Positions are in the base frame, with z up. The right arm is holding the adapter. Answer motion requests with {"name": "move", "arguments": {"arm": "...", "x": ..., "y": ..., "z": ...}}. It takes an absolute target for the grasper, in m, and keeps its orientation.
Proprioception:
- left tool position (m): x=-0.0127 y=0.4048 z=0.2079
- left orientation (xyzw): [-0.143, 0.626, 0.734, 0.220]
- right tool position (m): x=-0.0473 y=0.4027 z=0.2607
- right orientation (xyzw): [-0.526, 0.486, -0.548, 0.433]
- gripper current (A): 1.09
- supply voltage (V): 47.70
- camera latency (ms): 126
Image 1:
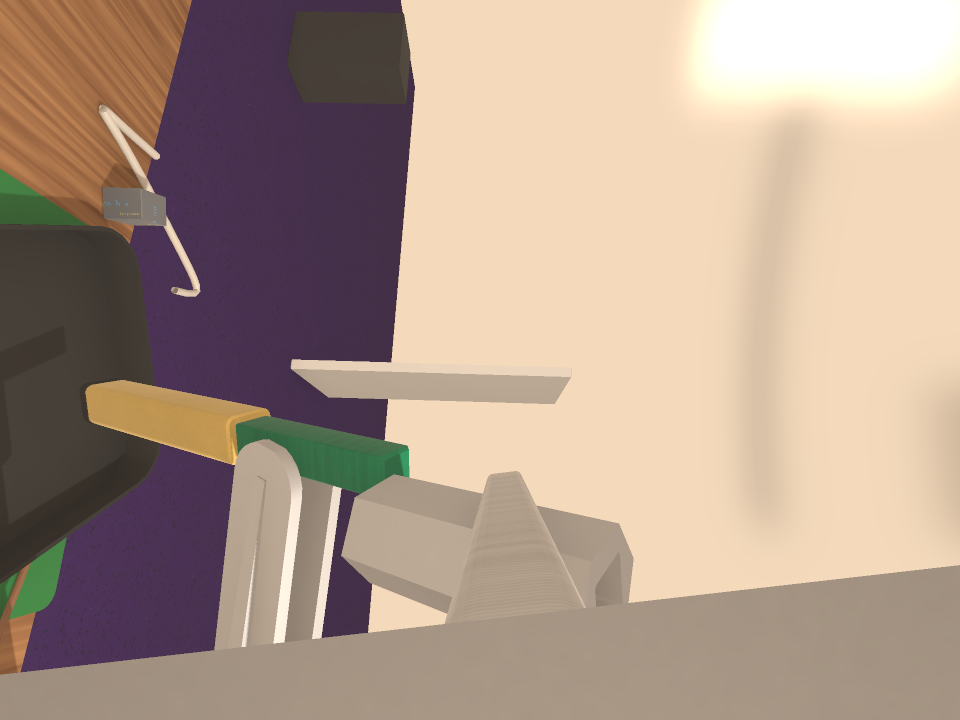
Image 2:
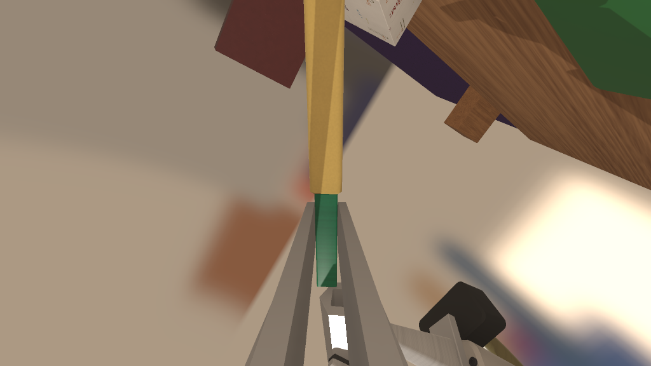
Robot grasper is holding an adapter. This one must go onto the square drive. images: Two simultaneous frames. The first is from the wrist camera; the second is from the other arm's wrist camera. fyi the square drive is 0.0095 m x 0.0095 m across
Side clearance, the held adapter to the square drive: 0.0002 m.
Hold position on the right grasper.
{"name": "move", "arguments": {"arm": "right", "x": -0.0473, "y": 0.4027, "z": 0.2607}}
